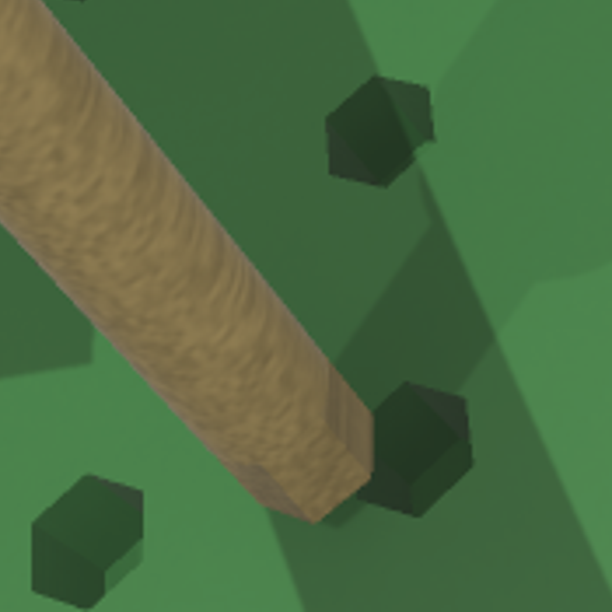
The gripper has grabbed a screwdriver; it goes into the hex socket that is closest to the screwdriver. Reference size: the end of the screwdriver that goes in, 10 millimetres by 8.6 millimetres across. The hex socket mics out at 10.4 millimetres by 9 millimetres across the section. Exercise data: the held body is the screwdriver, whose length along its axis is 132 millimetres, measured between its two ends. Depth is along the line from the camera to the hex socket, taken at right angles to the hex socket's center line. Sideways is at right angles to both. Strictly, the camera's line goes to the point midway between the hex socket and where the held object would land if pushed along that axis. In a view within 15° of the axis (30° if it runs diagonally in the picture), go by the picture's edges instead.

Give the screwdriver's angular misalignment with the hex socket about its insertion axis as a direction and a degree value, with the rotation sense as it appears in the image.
clockwise 3 deg
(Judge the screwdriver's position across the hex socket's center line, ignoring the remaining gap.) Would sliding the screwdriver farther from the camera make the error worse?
Yes
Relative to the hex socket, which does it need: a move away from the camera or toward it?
toward
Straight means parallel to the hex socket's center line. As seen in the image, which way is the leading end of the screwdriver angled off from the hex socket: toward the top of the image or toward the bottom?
bottom
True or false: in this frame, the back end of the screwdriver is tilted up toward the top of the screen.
True
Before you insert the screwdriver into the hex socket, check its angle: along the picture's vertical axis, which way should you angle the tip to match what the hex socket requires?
Up
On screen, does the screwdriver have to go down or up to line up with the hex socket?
Up
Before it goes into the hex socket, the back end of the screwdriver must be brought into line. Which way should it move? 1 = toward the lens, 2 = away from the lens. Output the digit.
1
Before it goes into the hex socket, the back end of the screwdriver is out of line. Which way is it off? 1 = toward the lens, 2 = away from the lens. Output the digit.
2
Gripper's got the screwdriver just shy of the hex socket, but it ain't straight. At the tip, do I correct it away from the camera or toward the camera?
Away
